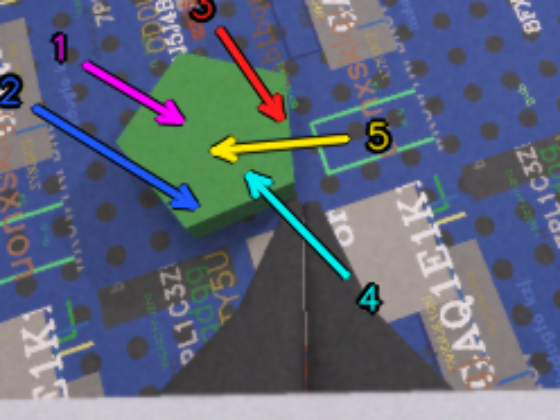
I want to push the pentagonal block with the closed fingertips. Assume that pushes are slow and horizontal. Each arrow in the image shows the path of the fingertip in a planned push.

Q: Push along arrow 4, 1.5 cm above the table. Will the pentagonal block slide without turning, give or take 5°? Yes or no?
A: Yes
